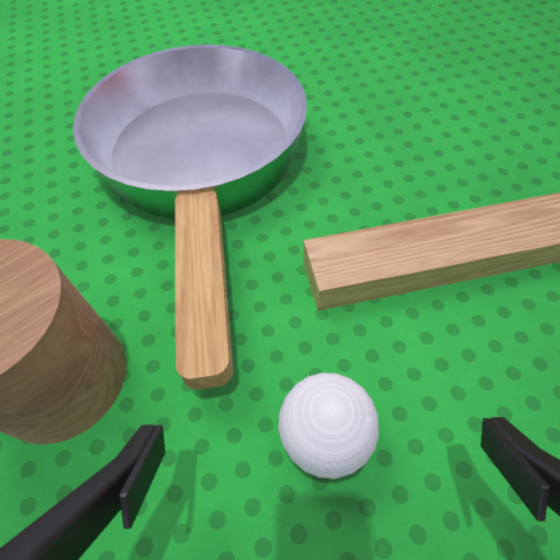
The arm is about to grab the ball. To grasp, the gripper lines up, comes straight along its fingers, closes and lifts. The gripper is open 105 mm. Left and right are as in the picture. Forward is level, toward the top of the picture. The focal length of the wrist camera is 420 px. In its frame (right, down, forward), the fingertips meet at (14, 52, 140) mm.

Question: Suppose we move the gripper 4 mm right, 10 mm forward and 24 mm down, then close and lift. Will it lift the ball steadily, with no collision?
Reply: Yes

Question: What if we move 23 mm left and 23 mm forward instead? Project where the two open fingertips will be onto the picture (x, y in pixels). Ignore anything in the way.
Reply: (111, 373) and (399, 366)

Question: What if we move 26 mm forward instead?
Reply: (175, 364) and (462, 357)

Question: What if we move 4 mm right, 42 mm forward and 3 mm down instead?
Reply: (192, 329) and (459, 323)

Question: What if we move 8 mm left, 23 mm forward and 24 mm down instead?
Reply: (169, 393) and (425, 387)
